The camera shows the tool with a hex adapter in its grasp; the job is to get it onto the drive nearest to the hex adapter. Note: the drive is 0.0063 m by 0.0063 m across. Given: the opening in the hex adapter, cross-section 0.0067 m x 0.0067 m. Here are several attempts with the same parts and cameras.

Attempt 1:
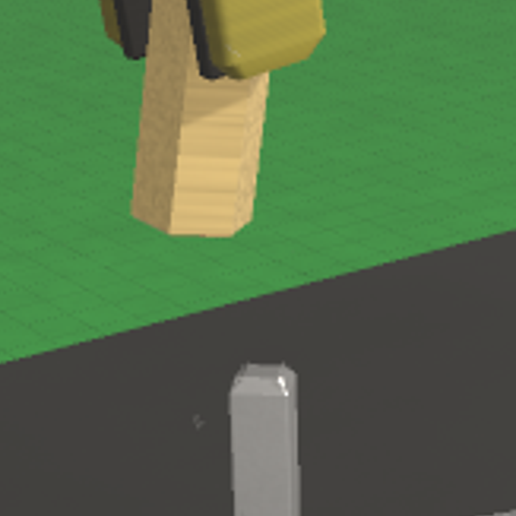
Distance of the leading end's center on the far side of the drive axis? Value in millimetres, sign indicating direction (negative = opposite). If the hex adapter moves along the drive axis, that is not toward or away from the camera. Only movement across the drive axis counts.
0.9
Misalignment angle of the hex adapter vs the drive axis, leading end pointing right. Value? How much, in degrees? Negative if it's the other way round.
-9
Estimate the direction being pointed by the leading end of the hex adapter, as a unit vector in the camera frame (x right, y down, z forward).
[-0.09, 0.90, 0.43]
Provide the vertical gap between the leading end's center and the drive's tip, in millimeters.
16.8 mm

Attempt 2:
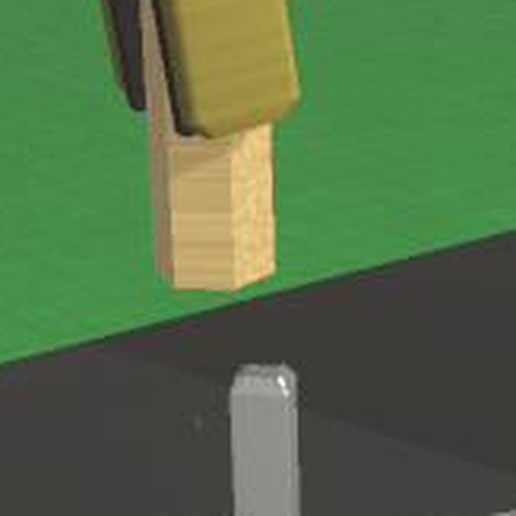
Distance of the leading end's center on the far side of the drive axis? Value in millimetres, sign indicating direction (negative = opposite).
0.8
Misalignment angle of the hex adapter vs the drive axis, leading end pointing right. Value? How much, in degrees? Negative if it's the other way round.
0
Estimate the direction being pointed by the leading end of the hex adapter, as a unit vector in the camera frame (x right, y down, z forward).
[0.07, 0.90, 0.42]
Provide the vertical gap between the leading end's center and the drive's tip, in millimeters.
10.9 mm

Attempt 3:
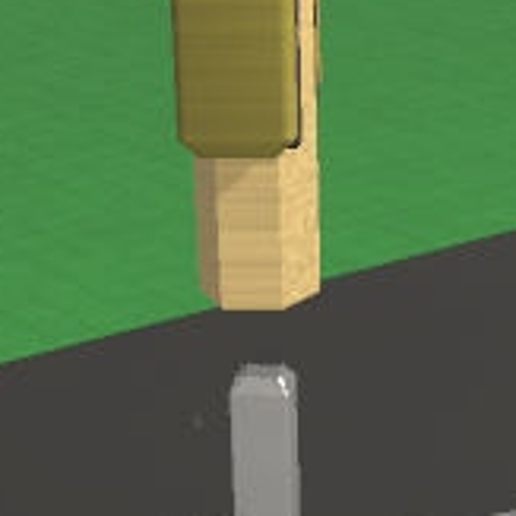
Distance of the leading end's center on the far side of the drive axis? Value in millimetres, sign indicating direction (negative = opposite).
0.0
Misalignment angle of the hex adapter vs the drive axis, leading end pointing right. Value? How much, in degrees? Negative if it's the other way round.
0
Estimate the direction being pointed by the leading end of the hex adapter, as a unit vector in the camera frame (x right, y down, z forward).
[0.07, 0.90, 0.42]
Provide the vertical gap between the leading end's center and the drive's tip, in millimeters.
8.8 mm

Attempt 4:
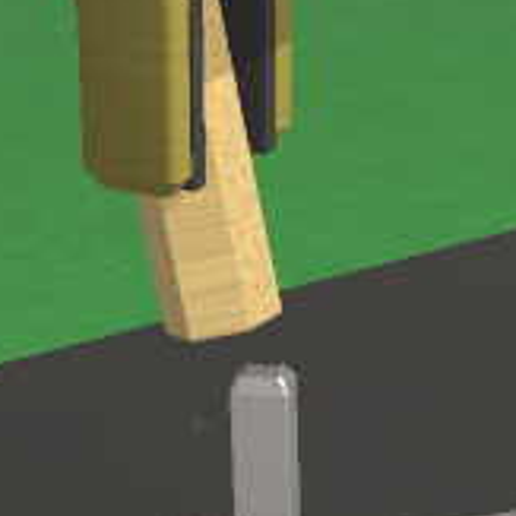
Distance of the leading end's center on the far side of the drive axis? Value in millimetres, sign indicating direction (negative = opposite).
5.3
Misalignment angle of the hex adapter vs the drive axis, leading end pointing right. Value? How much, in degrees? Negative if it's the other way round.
9
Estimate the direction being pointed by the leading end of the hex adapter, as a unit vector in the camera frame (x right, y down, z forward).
[0.22, 0.93, 0.29]
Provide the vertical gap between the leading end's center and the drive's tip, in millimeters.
3.5 mm

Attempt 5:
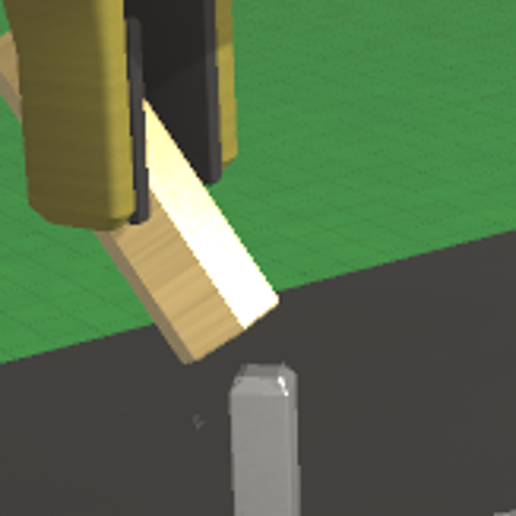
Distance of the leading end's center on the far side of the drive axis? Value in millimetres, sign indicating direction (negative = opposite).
2.2
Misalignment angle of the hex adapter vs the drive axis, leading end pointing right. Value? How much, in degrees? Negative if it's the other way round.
31
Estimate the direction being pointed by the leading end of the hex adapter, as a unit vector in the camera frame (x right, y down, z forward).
[0.56, 0.82, 0.09]
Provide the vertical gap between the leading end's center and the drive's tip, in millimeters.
3.5 mm
